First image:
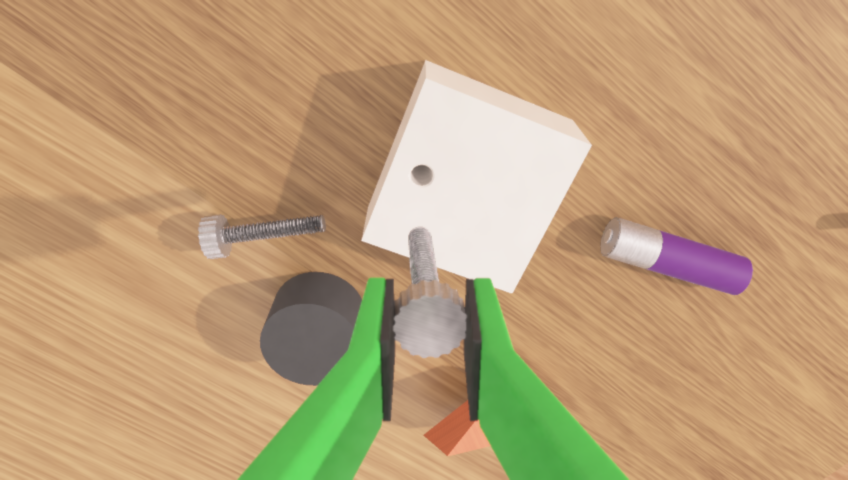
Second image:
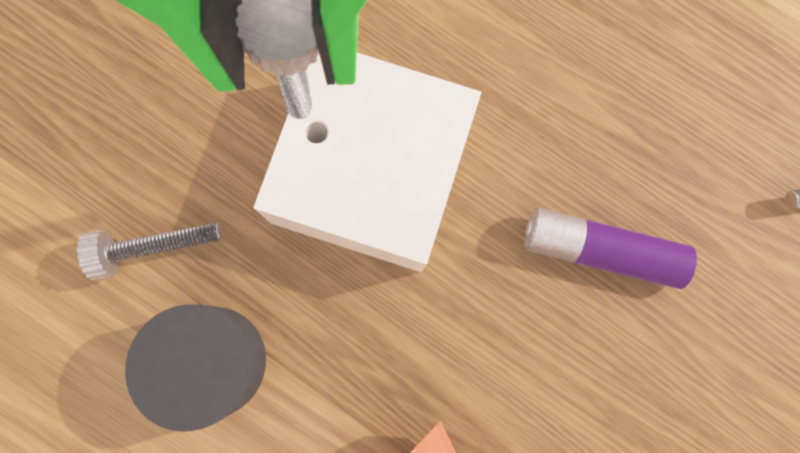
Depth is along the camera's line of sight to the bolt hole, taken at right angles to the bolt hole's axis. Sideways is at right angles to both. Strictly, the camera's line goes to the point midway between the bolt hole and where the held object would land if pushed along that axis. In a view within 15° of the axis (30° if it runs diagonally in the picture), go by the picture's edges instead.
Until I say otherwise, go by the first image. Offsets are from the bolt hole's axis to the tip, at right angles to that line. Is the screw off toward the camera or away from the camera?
away from the camera
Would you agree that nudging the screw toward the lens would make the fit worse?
No
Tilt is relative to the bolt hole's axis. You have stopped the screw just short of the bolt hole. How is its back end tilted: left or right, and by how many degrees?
Right, 3°
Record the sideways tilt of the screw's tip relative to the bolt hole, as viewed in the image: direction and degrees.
Left, 3°
